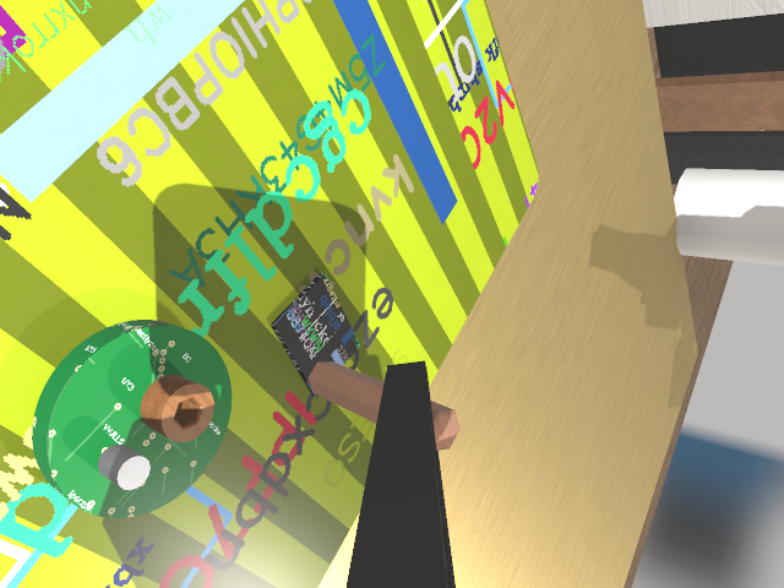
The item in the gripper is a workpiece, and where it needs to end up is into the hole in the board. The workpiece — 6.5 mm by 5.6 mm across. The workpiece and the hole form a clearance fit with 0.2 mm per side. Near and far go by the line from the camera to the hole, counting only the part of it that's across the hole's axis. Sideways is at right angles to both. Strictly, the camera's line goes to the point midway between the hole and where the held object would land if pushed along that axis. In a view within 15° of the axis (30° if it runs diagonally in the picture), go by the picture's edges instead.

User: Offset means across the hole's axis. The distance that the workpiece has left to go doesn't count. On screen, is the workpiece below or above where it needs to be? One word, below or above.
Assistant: above
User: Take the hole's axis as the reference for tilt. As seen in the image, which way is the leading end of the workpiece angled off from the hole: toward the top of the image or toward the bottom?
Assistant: top
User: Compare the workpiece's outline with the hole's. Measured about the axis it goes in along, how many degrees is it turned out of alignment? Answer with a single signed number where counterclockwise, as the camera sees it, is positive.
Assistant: -15 degrees
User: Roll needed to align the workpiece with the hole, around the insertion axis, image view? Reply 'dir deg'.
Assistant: ccw 15
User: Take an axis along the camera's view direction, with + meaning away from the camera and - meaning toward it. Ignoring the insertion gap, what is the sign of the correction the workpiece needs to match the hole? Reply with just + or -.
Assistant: +
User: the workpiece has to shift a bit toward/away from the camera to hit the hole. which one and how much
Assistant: away, 11.3 mm
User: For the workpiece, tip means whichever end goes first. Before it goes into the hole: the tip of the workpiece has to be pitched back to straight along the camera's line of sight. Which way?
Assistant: Toward the lens
